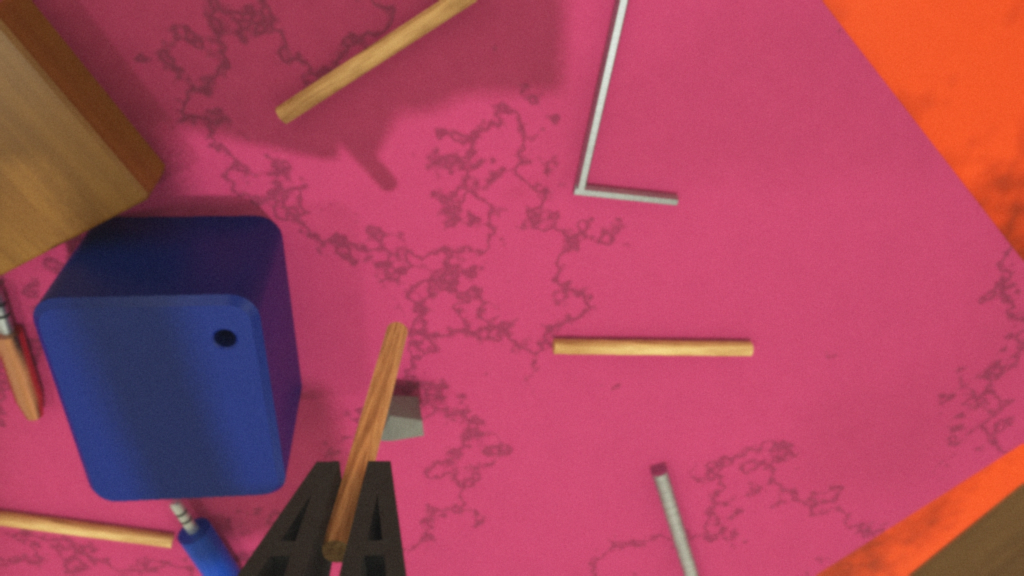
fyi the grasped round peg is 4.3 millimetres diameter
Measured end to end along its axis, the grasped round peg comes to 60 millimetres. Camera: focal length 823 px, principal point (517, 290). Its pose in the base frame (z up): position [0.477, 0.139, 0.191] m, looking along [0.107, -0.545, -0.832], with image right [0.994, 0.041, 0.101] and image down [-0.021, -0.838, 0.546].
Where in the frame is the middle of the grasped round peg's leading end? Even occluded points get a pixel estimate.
(397, 331)
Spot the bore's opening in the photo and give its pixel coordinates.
(224, 339)
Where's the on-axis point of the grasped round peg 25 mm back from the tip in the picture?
(377, 403)
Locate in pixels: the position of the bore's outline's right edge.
(236, 341)
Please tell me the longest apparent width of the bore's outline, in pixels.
23
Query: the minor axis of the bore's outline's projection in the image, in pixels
17
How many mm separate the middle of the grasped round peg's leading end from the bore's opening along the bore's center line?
14.0 mm
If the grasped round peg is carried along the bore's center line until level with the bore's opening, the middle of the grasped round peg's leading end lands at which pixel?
(398, 293)
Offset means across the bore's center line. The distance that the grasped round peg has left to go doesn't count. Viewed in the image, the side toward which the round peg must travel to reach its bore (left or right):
Left
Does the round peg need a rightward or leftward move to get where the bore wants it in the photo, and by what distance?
Leftward, 34.8 mm
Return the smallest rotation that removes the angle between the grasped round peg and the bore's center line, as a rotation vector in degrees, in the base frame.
[4, 7, 0]
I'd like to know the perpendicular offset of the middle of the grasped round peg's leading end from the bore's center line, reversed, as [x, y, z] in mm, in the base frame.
[-38.6, -11.2, 0.0]
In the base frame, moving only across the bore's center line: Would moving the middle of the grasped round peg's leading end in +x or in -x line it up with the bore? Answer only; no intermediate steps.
-x
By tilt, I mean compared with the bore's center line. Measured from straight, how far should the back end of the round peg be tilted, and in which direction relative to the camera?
3°, away from the camera
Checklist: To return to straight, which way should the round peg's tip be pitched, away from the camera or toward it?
The tip should be pitched 3° toward the camera.
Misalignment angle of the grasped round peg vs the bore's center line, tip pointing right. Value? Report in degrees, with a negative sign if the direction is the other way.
8
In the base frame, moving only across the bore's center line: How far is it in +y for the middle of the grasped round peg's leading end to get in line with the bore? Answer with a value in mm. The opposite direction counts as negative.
-11.2
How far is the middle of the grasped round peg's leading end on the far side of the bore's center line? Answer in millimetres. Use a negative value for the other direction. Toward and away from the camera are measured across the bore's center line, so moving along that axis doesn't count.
-20.1
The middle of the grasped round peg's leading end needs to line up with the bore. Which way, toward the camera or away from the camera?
away
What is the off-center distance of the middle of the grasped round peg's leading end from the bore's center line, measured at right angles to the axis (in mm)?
40.2
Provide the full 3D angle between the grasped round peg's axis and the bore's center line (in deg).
8
